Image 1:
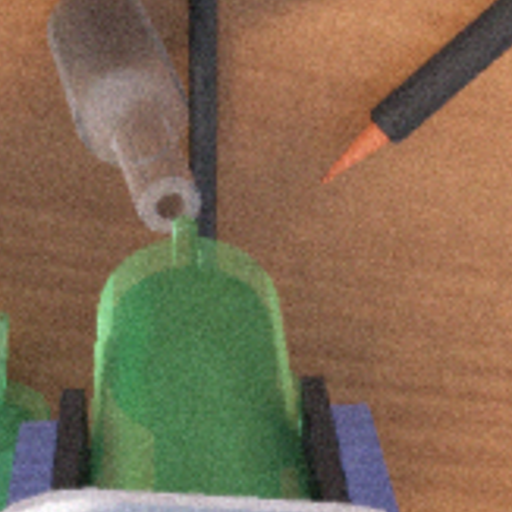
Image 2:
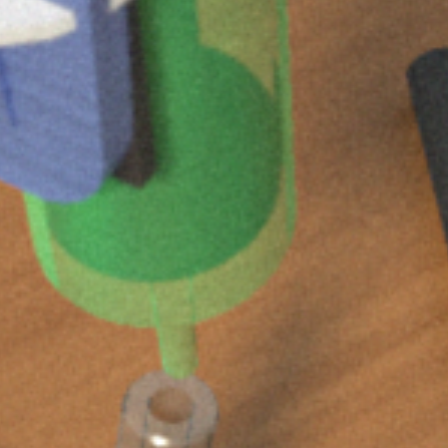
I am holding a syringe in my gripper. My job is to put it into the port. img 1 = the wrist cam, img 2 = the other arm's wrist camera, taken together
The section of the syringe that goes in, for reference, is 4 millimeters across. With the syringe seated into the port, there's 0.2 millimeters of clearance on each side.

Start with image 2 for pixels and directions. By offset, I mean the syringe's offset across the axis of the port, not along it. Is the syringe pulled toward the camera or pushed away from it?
pushed
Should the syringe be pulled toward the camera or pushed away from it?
pulled
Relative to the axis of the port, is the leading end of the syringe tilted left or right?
Right
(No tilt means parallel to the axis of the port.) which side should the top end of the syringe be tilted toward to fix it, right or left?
right
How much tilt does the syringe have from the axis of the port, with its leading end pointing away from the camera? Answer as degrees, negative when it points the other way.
8
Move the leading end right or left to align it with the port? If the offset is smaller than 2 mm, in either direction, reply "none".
none
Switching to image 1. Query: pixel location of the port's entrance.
(170, 206)
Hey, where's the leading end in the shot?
(184, 225)
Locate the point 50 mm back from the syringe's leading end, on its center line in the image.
(196, 460)
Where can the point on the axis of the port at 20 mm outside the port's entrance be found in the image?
(204, 289)
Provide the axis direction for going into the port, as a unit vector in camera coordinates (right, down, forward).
[-0.22, -0.49, 0.84]
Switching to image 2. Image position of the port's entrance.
(171, 405)
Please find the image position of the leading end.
(180, 363)
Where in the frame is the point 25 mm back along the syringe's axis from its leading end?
(160, 200)
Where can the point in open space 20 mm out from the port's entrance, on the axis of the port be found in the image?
(195, 260)
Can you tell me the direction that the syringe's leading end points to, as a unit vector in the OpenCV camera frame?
[0.16, 0.45, 0.88]
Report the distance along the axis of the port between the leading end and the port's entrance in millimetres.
5.2 mm
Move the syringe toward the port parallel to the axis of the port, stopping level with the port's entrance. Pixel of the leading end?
(174, 399)
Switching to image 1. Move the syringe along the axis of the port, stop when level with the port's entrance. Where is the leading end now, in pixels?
(175, 205)
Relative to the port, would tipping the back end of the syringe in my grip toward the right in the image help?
Yes
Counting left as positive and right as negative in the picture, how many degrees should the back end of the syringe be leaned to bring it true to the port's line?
-9°
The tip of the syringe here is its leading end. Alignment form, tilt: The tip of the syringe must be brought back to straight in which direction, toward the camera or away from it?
The tip must be brought back 8° toward the camera.
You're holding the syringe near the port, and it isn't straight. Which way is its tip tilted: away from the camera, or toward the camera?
away
